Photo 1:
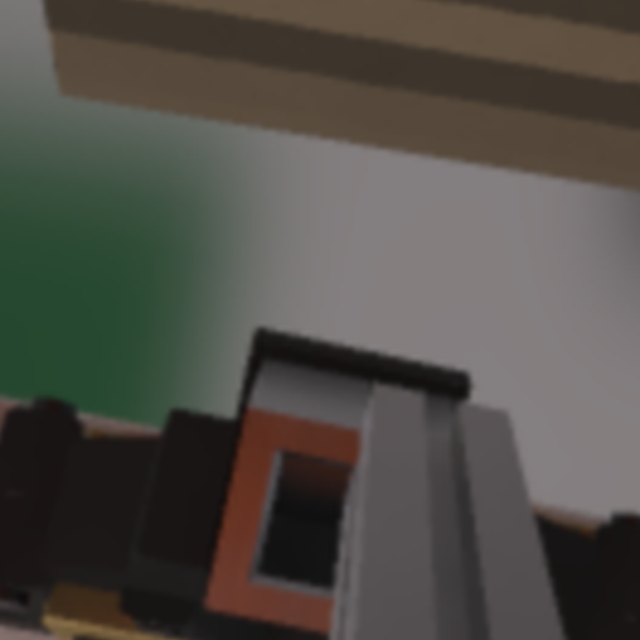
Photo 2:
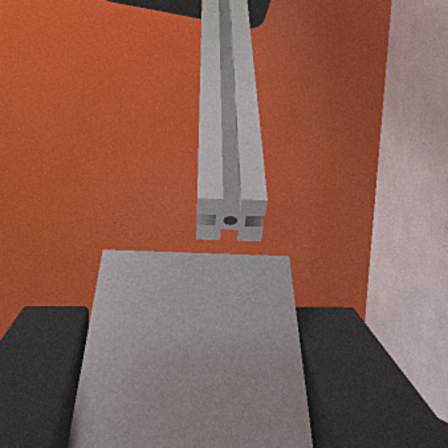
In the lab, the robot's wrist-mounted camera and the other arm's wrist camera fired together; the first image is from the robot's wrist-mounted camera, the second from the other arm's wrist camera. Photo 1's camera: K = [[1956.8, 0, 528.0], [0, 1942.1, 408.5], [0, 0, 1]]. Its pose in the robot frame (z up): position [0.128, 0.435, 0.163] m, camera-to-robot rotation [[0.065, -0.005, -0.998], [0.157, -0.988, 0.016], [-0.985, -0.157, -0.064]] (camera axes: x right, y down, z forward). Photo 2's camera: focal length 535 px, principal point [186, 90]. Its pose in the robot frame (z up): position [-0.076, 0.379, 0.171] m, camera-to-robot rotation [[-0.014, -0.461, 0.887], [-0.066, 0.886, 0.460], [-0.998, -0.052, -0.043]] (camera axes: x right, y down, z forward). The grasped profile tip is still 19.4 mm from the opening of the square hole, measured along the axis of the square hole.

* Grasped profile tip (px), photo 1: [425, 462]
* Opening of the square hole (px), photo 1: [331, 530]
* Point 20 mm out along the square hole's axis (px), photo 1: [323, 604]
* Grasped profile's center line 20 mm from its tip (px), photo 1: [429, 538]
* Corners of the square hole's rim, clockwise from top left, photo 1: [281, 456], [408, 483], [380, 602], [255, 577]
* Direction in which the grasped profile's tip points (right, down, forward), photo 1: [-0.06, -0.21, 0.97]
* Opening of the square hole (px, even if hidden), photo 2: [194, 300]
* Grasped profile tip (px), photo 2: [230, 220]
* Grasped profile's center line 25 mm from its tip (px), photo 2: [226, 108]
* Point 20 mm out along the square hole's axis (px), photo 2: [198, 161]
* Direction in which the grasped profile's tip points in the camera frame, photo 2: [-0.03, 0.64, -0.77]
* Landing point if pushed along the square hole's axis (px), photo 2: [234, 353]
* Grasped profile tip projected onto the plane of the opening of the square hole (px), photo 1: [422, 405]
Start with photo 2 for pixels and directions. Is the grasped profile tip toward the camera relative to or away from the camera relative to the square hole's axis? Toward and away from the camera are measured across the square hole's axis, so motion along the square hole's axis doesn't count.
Away
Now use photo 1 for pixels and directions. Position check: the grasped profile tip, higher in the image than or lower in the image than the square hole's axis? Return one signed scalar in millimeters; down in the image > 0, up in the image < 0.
-10.6
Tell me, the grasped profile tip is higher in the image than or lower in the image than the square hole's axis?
Higher
